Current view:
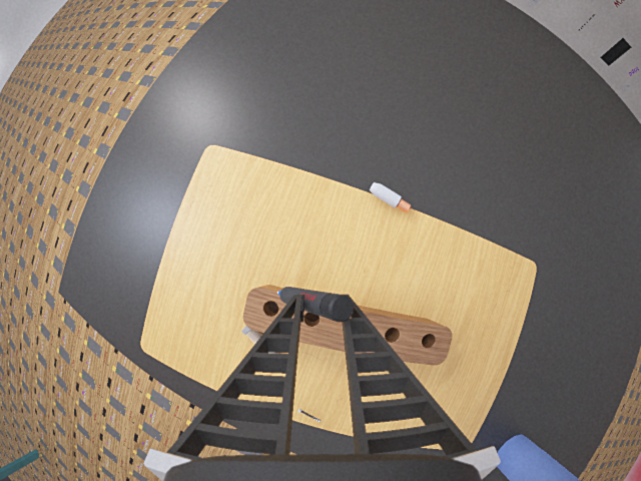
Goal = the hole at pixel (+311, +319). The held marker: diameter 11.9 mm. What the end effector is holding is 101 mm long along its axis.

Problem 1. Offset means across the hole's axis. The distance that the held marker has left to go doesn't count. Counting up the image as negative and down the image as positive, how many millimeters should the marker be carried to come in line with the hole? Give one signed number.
+22.9 mm

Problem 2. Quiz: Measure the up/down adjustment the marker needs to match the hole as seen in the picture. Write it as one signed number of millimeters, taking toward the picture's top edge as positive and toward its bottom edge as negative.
-22.9 mm

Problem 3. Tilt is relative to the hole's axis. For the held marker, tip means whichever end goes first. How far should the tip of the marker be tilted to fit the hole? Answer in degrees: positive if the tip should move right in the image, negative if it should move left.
+24°

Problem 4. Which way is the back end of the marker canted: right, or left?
It's canted right.

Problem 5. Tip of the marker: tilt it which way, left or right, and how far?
24° to the right

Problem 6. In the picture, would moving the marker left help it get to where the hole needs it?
No

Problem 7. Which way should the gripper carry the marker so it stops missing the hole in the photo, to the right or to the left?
It should carry it to the right.

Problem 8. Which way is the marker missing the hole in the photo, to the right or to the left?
It's missing it to the left.
